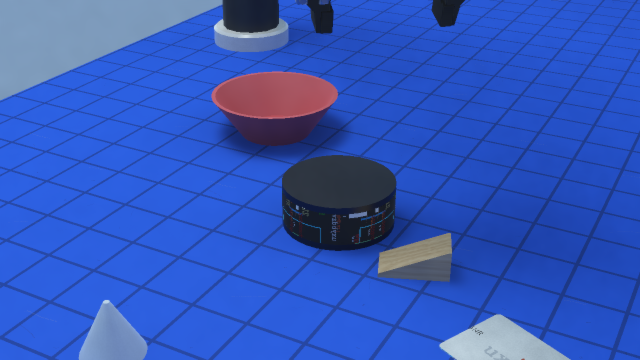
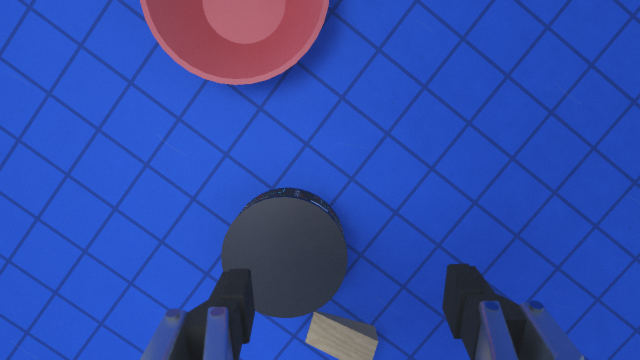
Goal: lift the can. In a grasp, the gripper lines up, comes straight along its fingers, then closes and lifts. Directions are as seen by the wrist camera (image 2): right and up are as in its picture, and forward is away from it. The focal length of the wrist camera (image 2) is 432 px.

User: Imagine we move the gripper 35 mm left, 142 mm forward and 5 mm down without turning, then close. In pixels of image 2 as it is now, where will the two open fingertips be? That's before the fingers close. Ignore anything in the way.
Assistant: (235, 248) and (341, 246)

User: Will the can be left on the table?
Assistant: Yes.
